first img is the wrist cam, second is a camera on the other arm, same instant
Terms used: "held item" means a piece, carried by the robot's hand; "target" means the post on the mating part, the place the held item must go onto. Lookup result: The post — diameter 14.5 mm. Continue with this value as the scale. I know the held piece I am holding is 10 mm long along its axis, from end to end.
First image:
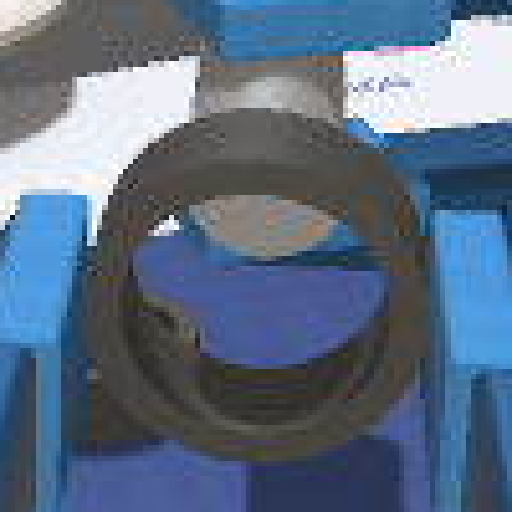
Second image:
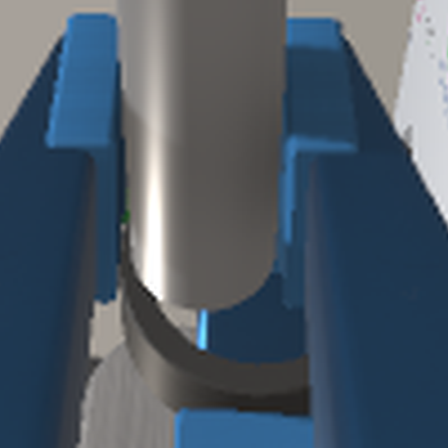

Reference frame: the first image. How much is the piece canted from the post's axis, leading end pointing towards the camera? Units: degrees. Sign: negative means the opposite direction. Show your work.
If it were straight, the piece would be seen about 30° from end-on
It's seen about 29° from end-on
Its rear end leans 30 - 29 = 1° nearer to the camera, so its leading end points further from the camera
Answer: -1
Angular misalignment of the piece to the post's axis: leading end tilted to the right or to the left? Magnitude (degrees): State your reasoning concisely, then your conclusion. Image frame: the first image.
Leading end at (260, 255)
10 mm back along its center line: (254, 315)
If it were straight, that would be at (258, 316)
The difference has a component of 3.9 px to the left
At about 12.2 px/mm, that's 3.9 / 12.2 = 0.3 mm
Its rear end leans asin(0.3 / 10) = 2° that way, so its leading end points to the right
Answer: Right, 2 degrees
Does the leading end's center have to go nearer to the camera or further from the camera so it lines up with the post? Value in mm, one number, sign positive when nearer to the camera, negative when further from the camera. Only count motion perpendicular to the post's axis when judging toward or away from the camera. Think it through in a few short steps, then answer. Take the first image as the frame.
The first image: leading end at (260, 255), post at (266, 184)
The second image: leading end at (258, 260), post at (203, 246)
Let g be the gap along the axis, d the offset away from the first image's camera, and s the offset to the right in the first image
s ≈ -0.2 mm
In the first image it looks 6.2 mm out along the axis: 0.46 g + 0.89 d = 6.2
In the second image it looks 5.6 mm across the axis (right is positive): 1.0 d - 0.06 s = 5.6
Solving: g = 2.7 mm, d = 5.6 mm
Answer: +5.6
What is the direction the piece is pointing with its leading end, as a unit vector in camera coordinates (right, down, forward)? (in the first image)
[0.07, -0.35, 0.94]
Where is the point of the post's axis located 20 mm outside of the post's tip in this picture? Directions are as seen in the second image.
(204, 346)
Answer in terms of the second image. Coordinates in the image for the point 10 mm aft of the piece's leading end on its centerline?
(256, 308)
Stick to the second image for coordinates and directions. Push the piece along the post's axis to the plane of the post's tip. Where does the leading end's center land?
(259, 246)
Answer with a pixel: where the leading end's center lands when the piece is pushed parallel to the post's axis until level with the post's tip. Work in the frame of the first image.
(261, 240)
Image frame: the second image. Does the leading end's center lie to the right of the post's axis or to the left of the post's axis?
Right
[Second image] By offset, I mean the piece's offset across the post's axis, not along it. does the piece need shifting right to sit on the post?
no
